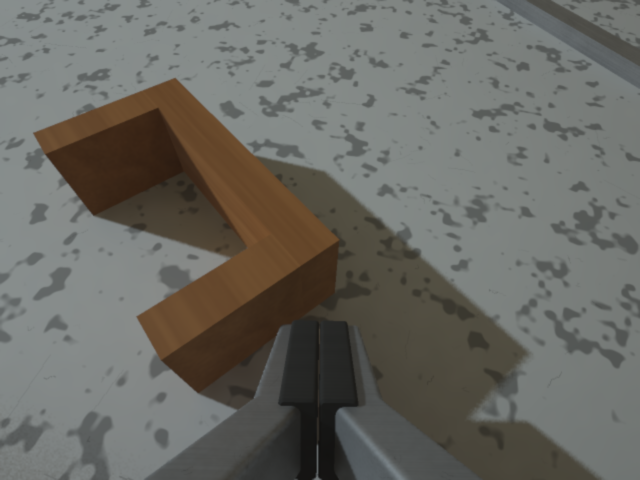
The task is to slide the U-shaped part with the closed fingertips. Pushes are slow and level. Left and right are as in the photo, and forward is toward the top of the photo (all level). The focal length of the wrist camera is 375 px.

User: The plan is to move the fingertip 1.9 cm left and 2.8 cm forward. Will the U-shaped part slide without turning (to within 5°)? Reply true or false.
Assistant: true

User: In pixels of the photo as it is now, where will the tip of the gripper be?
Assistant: [257, 262]
